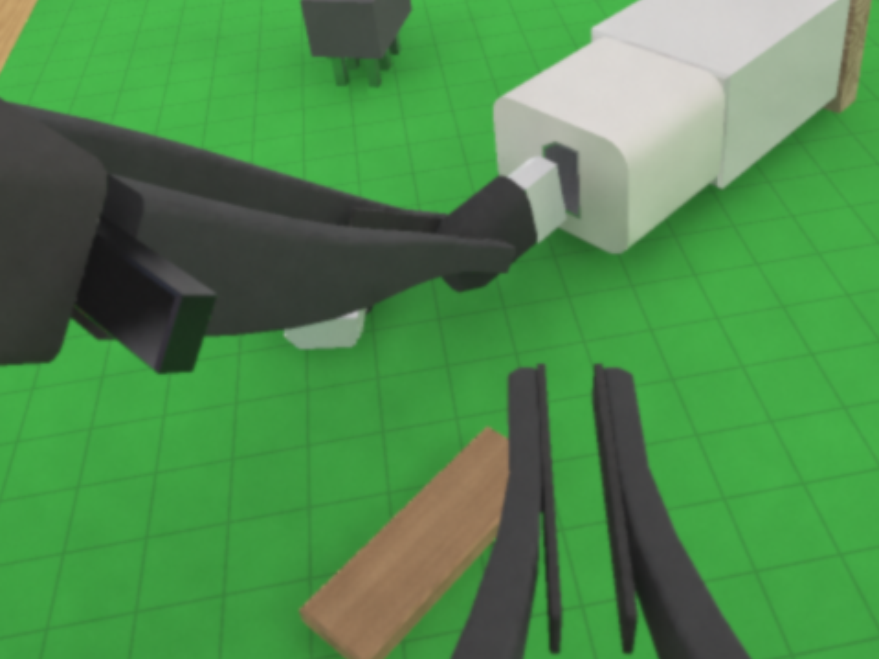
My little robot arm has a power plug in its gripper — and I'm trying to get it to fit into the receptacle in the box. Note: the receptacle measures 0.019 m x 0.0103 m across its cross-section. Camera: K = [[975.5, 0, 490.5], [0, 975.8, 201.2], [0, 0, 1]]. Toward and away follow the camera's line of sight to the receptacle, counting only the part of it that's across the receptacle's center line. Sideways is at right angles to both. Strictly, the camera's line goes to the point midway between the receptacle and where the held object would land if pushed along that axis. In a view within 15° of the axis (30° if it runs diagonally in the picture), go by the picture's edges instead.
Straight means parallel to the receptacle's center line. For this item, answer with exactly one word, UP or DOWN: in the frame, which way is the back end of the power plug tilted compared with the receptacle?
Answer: DOWN
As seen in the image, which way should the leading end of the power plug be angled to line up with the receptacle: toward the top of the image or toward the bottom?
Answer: bottom
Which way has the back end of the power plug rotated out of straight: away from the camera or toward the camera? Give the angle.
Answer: Away from the camera, 8°
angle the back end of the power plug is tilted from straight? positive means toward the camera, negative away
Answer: -8°
